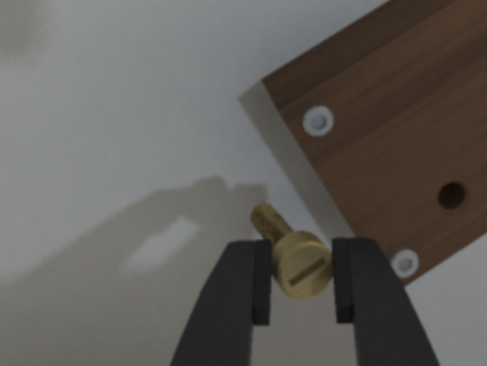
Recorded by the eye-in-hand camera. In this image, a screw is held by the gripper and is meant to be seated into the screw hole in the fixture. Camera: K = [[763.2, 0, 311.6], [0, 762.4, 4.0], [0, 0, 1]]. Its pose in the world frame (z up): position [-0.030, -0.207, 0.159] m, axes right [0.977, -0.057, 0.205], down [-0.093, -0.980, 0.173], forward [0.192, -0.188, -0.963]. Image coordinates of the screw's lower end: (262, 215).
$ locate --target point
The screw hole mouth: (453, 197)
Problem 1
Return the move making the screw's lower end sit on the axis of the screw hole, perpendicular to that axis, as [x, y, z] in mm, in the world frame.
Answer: [39.3, -4.8, 0.0]
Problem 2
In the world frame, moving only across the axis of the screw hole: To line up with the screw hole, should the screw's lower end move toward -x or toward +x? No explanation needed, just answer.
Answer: +x
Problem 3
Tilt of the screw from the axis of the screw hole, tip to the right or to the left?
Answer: Left
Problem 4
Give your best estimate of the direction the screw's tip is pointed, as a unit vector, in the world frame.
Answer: [-0.15, -0.05, -0.99]
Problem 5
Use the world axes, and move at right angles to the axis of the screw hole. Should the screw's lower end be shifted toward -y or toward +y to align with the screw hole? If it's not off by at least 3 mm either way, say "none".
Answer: -y
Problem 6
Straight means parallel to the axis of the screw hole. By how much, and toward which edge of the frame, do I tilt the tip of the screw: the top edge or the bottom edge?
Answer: 3° toward the top edge
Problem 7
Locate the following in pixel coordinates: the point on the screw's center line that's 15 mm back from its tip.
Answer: (288, 248)
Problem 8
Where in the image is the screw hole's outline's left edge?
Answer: (439, 199)
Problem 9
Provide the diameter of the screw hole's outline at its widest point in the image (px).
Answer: 29
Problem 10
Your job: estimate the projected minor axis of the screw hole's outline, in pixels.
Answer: 25
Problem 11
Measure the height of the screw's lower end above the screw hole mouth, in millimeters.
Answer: 5.1
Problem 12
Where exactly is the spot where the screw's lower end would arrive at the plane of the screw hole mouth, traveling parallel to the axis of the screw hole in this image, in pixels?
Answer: (258, 203)
